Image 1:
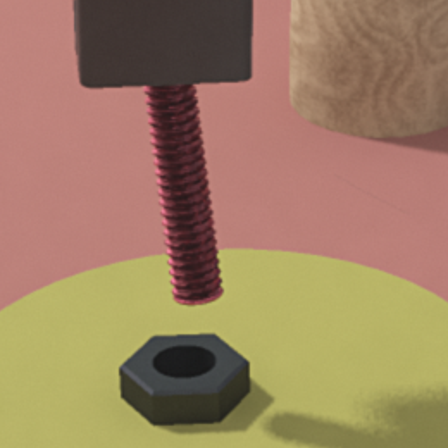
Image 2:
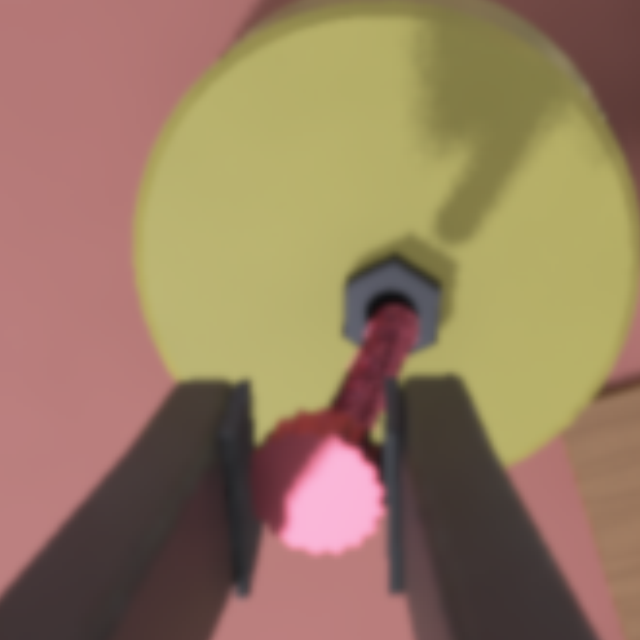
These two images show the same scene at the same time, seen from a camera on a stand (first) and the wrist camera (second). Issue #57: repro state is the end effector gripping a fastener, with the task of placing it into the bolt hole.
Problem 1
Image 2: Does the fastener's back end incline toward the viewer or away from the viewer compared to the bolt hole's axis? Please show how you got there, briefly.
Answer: If it were straight, the fastener would be seen about 20° from end-on
It's seen about 27° from end-on
Its back end leans 27 - 20 = 7° away from the viewer, so its leading end points toward the viewer
Answer: Away
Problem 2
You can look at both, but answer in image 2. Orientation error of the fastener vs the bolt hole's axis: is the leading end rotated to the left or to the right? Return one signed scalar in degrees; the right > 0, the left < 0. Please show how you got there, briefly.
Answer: Leading end at (397, 326)
30 mm back along its center line: (339, 440)
If it were straight, that would be at (384, 422)
The difference has a component of 42.0 px to the left
At about 9.29 px/mm, that's 42.0 / 9.29 = 4.5 mm
Its back end leans asin(4.5 / 30) = 9° that way, so its leading end points to the right
Answer: 9
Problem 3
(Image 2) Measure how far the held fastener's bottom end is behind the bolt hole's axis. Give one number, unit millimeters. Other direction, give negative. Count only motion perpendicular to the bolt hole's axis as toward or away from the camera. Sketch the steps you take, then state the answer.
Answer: Image 2: leading end at (397, 326), bolt hole at (391, 315)
Image 1: leading end at (198, 296), bolt hole at (184, 361)
Let g be the gap along the axis, d the offset away from image 2's camera, and s the offset to the right in image 2
s ≈ 1.0 mm
In image 2 it looks 1.3 mm out along the axis: 0.34 g + 0.94 d - 0.01 s = 1.3
In image 1 it looks 7.4 mm out along the axis: 0.85 g + 0.05 d - 0.52 s = 7.4
Solving: g = 9.4 mm, d = -2.0 mm
Answer: -2.0
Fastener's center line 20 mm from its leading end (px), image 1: (175, 131)
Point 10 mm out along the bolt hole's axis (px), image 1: (181, 287)
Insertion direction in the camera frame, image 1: [-0.04, 0.86, 0.51]
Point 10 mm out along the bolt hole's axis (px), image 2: (387, 341)
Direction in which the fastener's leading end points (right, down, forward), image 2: [0.20, -0.50, 0.84]
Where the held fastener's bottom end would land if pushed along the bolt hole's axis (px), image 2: (400, 302)
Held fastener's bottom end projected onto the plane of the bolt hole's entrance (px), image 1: (201, 365)
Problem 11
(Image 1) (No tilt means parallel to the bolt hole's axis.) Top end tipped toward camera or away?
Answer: away
